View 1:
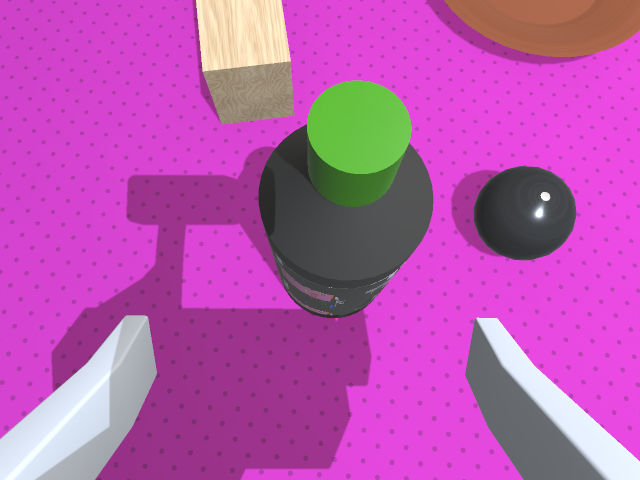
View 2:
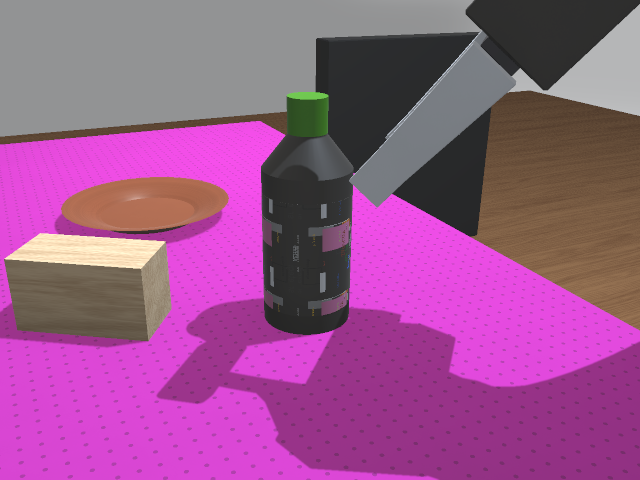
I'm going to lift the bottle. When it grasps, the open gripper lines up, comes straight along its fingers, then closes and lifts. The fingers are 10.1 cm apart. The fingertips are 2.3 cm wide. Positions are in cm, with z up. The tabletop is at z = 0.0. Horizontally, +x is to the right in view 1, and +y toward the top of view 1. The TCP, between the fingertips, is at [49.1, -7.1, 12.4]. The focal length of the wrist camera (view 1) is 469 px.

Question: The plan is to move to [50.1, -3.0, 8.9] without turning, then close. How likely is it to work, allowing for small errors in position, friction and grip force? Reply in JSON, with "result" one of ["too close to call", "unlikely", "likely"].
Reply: {"result": "likely"}

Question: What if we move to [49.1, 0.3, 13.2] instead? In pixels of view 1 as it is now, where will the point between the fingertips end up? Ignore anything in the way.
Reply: [313, 124]

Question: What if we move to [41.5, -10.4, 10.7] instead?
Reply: [81, 451]

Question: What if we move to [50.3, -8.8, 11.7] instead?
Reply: [349, 401]

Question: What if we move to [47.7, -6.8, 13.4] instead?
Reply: [264, 334]
